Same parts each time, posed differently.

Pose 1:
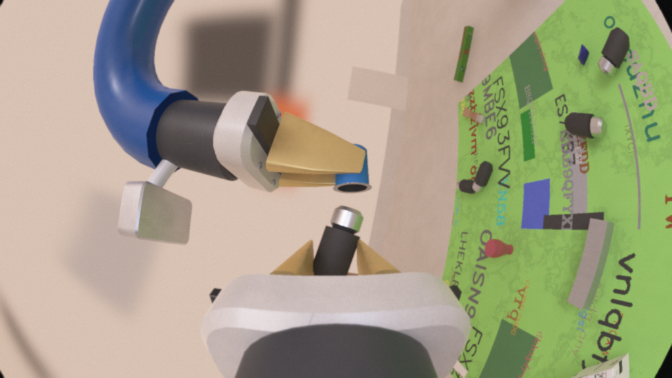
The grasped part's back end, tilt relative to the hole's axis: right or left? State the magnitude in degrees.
left, 20 deg
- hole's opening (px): (352, 188)

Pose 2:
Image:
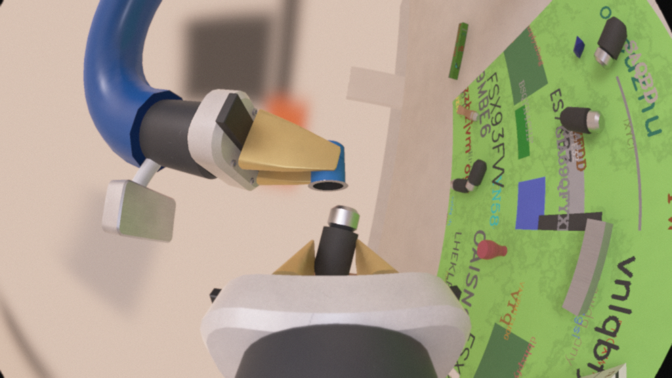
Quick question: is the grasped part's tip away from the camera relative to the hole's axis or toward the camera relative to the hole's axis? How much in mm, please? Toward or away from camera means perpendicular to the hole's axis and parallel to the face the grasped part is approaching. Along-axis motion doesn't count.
away, 3.4 mm
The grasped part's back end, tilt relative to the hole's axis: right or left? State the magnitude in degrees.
left, 14 deg
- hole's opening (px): (328, 186)

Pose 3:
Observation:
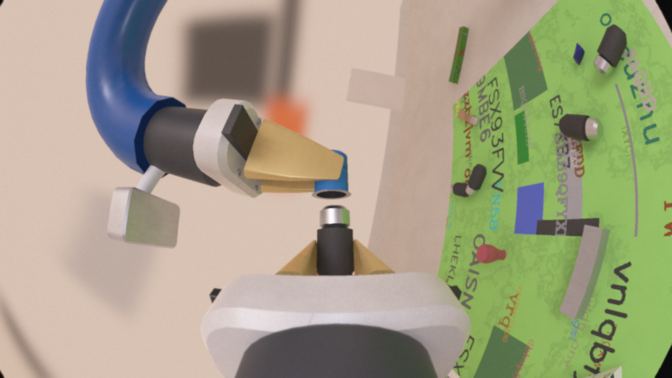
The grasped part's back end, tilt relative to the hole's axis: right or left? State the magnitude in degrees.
0 deg
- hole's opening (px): (331, 194)

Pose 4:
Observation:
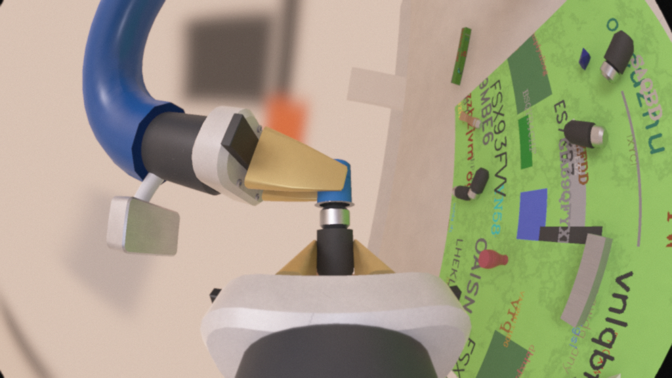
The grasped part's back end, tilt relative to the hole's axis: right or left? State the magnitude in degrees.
0 deg
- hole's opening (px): (334, 205)

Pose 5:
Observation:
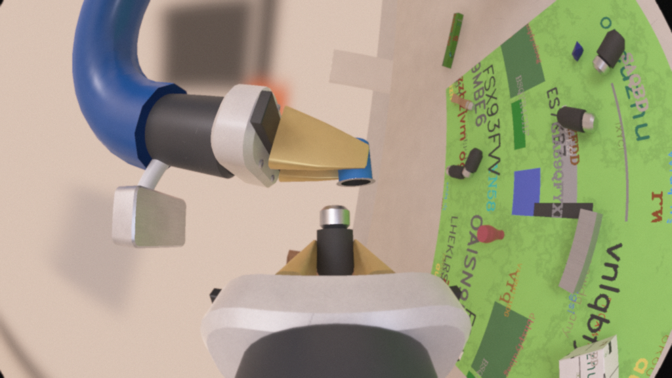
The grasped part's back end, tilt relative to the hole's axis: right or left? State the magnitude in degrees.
left, 2 deg
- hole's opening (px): (355, 182)

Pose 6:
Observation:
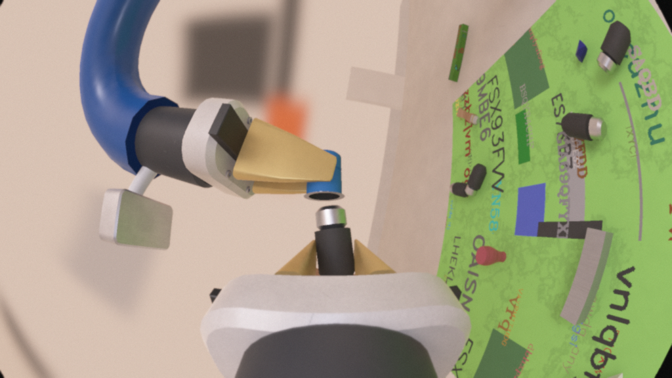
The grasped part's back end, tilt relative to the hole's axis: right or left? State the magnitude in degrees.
right, 6 deg
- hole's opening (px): (324, 196)
